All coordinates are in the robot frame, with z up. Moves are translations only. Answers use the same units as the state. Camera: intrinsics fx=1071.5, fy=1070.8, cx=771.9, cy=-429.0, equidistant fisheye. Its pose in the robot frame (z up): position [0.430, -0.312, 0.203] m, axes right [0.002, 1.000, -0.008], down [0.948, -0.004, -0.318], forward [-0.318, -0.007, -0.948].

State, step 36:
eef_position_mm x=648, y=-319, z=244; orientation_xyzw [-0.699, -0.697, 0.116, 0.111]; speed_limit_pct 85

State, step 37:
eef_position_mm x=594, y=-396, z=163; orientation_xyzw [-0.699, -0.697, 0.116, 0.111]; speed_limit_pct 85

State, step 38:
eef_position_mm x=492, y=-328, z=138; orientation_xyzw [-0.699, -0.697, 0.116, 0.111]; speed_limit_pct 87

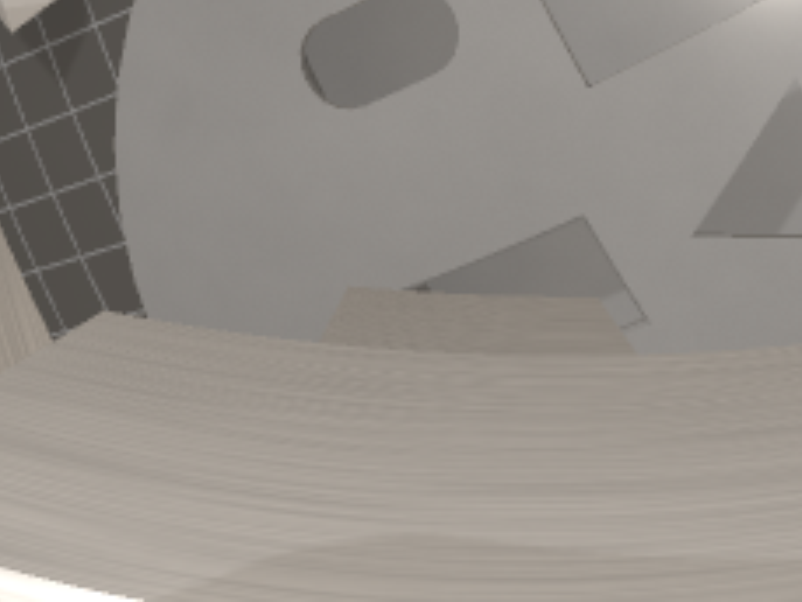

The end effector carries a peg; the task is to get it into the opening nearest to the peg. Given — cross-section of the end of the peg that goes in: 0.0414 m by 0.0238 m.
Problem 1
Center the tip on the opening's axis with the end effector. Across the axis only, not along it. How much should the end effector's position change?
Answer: x=5, y=-1, z=0
